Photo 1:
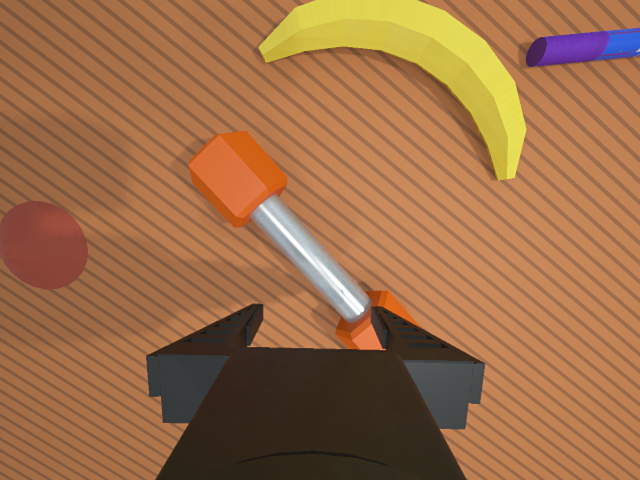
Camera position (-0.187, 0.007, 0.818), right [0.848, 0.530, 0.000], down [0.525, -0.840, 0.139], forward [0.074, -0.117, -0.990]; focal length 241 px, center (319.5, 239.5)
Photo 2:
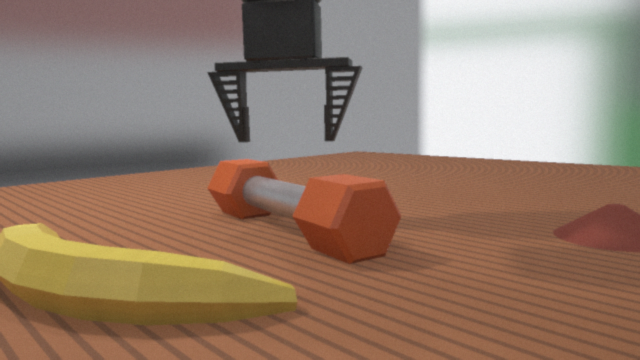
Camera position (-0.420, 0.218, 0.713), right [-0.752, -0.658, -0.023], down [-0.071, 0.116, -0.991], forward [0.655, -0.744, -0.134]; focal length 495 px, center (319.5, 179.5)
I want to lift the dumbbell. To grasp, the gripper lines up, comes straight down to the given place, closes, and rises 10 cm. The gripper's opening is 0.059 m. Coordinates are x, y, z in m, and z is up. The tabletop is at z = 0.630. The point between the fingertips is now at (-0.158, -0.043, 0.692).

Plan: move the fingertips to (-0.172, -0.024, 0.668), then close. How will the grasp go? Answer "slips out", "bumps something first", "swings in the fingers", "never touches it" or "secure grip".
never touches it

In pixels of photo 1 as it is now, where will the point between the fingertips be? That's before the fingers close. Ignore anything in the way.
(314, 260)

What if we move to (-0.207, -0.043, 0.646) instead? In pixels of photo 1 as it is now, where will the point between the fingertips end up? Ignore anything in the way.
(259, 251)

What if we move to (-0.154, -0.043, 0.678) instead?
(322, 305)

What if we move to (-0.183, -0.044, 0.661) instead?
(285, 275)

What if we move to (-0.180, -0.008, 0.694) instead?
(316, 239)

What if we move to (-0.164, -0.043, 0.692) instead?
(307, 306)

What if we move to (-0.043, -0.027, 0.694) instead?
(502, 392)

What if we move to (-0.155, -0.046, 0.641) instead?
(319, 289)
